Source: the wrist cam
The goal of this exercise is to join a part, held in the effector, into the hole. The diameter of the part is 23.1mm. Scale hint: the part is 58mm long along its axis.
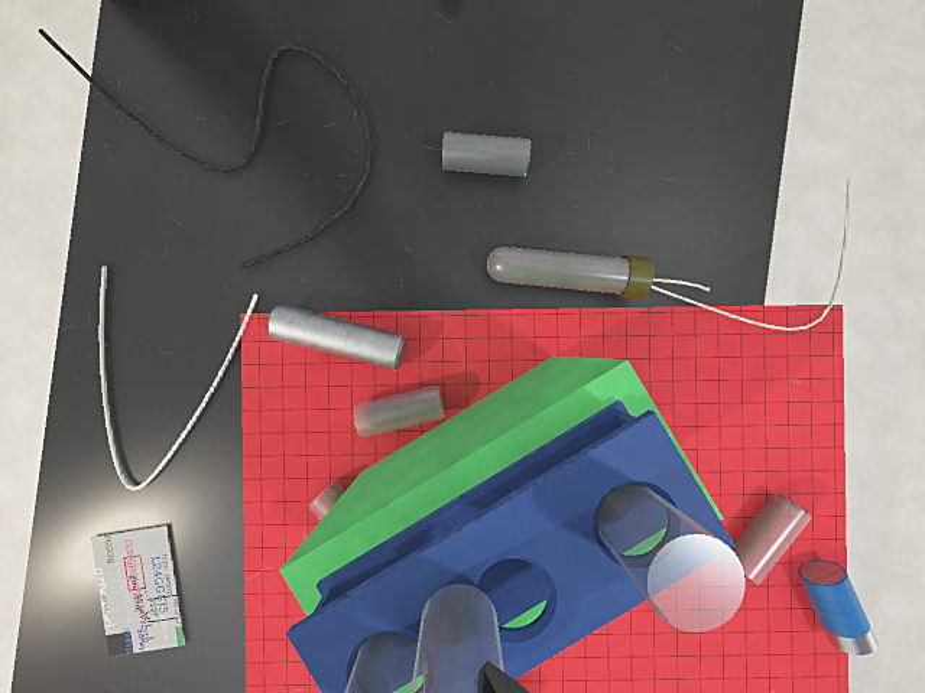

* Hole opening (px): [513, 599]
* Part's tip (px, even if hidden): [459, 619]
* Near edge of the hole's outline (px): [509, 561]
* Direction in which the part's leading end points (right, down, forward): [-0.01, 0.00, 1.00]
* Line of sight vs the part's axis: 34 deg
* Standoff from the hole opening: 3 mm
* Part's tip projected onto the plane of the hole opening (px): [459, 612]

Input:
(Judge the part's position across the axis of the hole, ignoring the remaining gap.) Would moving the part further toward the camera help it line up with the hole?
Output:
Yes

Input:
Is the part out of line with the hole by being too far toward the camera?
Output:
No

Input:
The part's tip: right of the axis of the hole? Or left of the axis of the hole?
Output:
Left

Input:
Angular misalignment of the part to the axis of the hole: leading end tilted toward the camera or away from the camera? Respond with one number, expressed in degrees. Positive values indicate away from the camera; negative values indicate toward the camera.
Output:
0

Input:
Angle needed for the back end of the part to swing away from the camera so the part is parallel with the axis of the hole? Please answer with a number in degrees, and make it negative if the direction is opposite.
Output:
0
